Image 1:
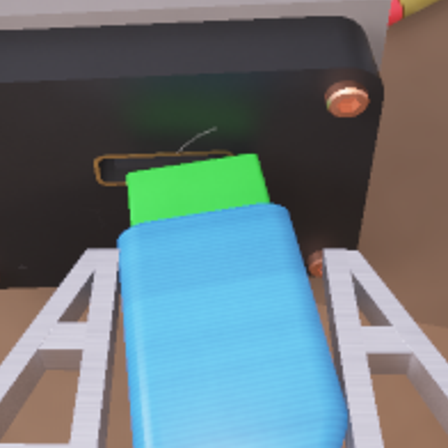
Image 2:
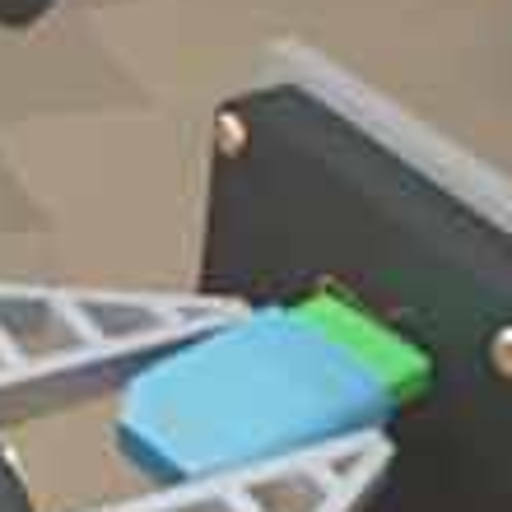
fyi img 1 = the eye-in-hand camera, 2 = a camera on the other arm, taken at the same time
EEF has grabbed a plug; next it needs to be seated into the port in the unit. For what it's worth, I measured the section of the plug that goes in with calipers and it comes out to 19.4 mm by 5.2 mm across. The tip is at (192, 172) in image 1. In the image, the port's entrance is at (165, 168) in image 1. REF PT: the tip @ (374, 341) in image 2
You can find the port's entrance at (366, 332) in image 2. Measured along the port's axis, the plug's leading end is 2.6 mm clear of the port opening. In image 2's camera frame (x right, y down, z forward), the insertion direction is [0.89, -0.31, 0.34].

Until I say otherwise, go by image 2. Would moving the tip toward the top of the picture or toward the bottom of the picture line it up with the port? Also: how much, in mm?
1 mm up
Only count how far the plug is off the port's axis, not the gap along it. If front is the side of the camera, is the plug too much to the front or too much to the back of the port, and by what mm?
Too much to the front, 5 mm.
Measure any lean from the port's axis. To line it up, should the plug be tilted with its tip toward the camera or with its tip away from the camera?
Tilt it 3.9° with its tip toward the camera.
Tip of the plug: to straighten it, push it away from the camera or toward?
Toward
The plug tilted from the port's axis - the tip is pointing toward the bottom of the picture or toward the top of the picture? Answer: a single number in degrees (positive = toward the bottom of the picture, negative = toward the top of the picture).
-6.7
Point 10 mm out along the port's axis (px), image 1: (164, 229)
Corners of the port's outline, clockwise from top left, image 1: (97, 158), (230, 153), (230, 177), (101, 183)
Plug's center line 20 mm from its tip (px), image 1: (218, 312)
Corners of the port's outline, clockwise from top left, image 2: (324, 279), (417, 355), (410, 388), (319, 312)
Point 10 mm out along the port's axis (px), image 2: (309, 354)
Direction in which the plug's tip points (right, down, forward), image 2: [0.82, -0.41, 0.41]
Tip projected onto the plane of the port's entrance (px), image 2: (389, 335)
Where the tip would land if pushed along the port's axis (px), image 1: (192, 157)
